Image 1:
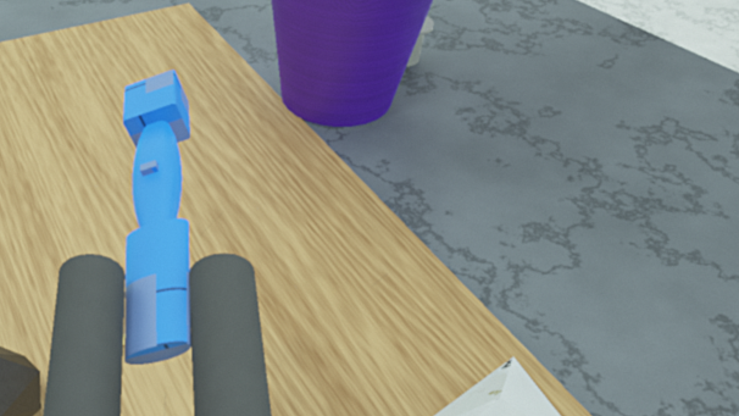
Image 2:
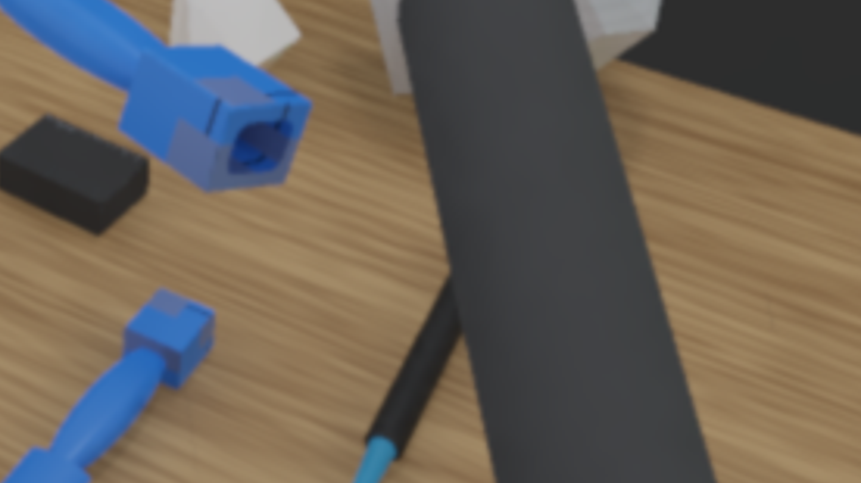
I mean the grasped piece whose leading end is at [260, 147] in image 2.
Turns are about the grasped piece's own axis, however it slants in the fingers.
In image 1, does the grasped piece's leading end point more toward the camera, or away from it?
Away
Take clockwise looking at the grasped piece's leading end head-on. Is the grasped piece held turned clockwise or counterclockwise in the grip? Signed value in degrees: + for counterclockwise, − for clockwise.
-22
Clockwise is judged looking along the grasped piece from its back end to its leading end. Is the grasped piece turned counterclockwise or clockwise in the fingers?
Counterclockwise
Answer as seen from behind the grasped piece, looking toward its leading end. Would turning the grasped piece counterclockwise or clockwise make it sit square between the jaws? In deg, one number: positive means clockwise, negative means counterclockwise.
22
